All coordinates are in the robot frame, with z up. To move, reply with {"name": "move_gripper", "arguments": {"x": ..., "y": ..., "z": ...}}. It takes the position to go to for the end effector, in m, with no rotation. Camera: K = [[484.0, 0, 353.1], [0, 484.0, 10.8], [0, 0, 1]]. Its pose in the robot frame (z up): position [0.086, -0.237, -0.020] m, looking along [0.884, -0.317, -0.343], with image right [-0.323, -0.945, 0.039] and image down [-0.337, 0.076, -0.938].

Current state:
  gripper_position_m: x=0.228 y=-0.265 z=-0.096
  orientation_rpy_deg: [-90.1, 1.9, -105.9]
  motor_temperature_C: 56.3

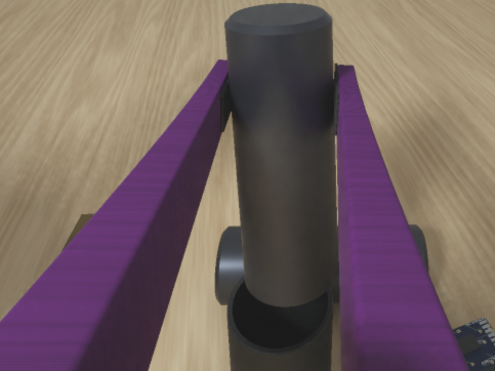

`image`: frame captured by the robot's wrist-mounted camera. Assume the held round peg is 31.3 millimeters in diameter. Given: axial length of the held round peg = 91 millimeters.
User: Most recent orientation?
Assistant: [-90.1, 1.9, -105.9]
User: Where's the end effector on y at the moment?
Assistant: -0.265
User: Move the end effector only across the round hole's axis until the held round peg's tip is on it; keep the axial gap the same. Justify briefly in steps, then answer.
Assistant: Now at x=0.228 y=-0.265 z=-0.096
Move by x=-0.001 y=0.004 z=0.000
x: 0.228 - 0.001 = 0.227
y: -0.265 + 0.004 = -0.261
z: -0.096 + 0.000 = -0.096
Answer: {"name": "move_gripper", "arguments": {"x": 0.227, "y": -0.261, "z": -0.096}}
